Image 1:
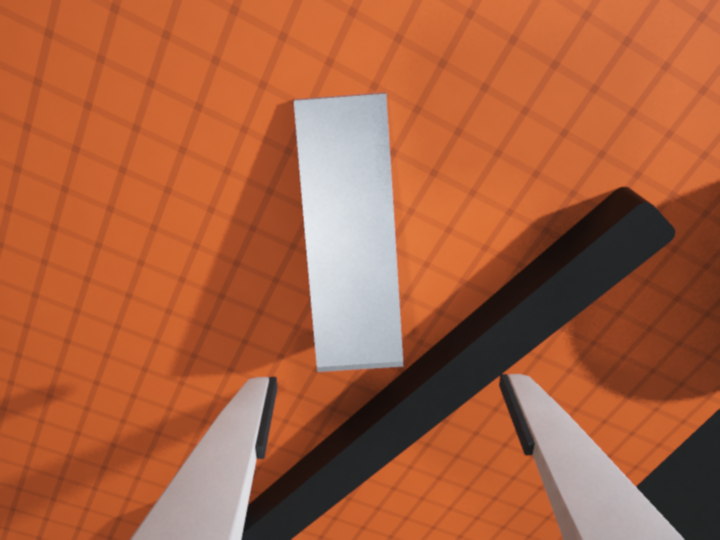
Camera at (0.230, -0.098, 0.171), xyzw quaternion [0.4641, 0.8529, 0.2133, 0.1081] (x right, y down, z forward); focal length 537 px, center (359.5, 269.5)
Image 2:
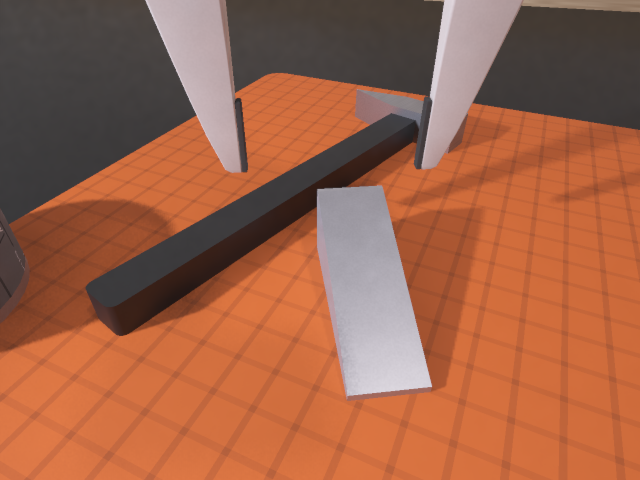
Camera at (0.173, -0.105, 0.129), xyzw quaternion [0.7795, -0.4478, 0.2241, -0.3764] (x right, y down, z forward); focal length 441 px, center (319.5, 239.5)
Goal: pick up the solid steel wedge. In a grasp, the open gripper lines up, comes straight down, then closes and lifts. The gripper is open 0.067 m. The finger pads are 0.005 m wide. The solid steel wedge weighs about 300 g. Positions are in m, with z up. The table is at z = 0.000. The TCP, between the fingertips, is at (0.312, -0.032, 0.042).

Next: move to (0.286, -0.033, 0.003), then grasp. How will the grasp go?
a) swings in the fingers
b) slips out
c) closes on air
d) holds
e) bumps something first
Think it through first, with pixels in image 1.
Open fingertips: (323, 256) and (515, 254)
Their height above the table: 0.003 m
Way in: a finger hits the solid steel wedge at (318, 287).
Answer: e

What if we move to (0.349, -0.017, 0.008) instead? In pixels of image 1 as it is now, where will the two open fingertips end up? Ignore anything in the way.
(274, 402) and (445, 400)

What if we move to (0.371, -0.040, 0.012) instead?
(194, 422) and (366, 420)
